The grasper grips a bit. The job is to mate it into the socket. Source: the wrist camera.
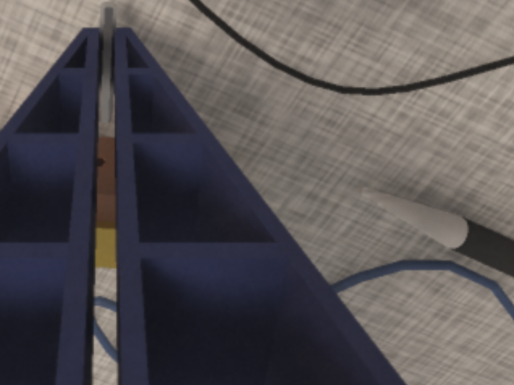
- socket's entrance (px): [98, 161]
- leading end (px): [104, 119]
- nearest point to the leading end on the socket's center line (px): [99, 113]
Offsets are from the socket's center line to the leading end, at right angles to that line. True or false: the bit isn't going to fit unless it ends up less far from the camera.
False
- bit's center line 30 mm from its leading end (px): [108, 18]
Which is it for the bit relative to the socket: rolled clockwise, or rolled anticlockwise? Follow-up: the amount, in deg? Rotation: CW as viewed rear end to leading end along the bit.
Unclear from this view: probably between 11° clockwise and 30° anticlockwise. I'd look again from closer, or from another side.
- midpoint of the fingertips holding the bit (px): [106, 53]
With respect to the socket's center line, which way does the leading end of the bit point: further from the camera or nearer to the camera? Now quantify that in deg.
0°
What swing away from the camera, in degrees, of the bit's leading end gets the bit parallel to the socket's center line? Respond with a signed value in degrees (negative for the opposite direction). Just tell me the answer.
0
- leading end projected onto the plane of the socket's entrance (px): [103, 168]
